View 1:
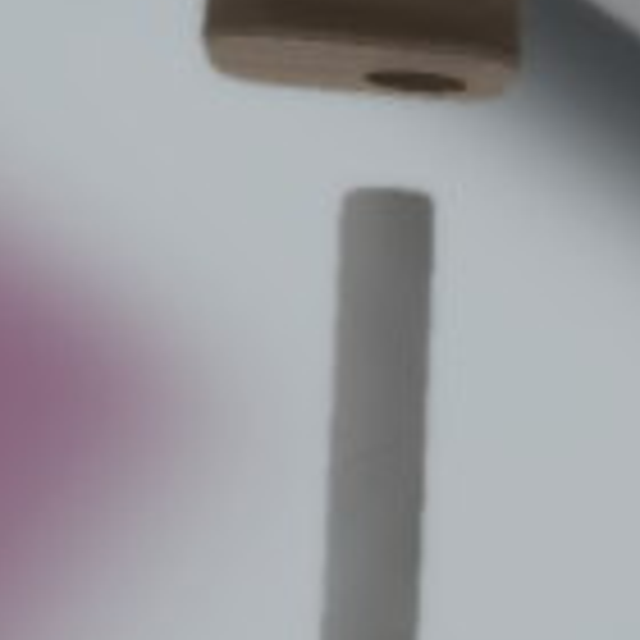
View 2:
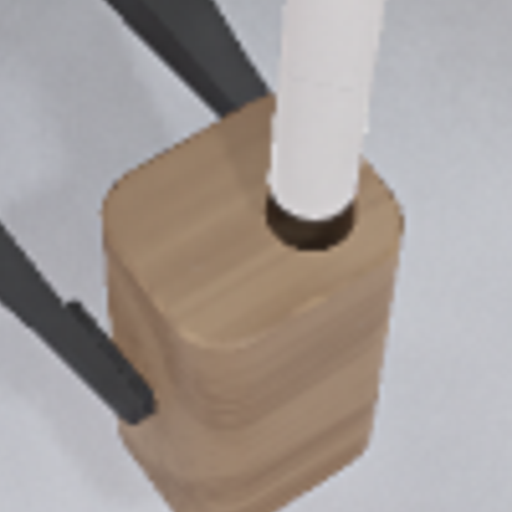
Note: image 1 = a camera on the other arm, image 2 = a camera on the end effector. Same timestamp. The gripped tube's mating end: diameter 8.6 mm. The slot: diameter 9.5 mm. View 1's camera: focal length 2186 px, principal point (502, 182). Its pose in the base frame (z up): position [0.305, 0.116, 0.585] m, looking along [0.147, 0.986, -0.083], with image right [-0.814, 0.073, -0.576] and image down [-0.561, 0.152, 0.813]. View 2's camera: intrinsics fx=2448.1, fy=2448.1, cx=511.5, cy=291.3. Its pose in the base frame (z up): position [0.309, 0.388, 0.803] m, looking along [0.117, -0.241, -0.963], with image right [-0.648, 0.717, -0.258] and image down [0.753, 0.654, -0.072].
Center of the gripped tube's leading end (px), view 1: (388, 194)
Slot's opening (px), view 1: (416, 82)
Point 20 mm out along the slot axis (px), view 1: (398, 303)
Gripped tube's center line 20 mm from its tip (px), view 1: (378, 417)
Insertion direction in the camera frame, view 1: [0.07, -0.99, 0.15]
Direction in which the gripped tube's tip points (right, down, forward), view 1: [0.03, -0.99, 0.16]
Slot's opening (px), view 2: (310, 211)
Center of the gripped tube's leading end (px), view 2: (312, 185)
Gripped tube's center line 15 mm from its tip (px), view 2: (322, 102)
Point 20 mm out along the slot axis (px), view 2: (318, 111)
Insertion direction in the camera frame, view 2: [-0.11, 0.45, 0.89]
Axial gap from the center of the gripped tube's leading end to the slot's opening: 10.1 mm
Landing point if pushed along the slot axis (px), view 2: (308, 233)
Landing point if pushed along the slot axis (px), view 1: (397, 84)
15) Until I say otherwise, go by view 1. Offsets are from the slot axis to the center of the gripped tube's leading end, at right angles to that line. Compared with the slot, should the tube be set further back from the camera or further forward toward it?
Further forward
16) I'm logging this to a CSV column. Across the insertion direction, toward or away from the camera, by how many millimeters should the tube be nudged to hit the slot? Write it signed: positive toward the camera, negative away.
1.9
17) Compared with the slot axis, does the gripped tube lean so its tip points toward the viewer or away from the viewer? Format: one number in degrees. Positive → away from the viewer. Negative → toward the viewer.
0.9
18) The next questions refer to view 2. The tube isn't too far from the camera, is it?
No, it isn't.
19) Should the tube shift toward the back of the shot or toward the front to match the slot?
Toward the back
